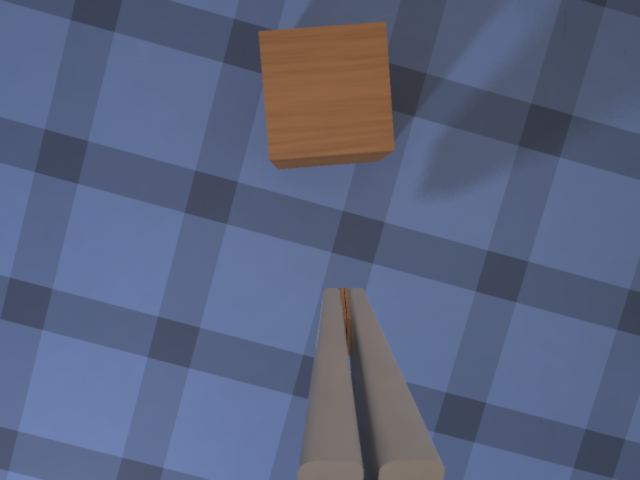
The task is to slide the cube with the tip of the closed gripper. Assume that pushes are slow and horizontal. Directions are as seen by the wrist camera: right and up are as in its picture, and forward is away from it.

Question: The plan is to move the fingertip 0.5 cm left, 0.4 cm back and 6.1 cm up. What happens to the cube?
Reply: It slides along with almost no turn.
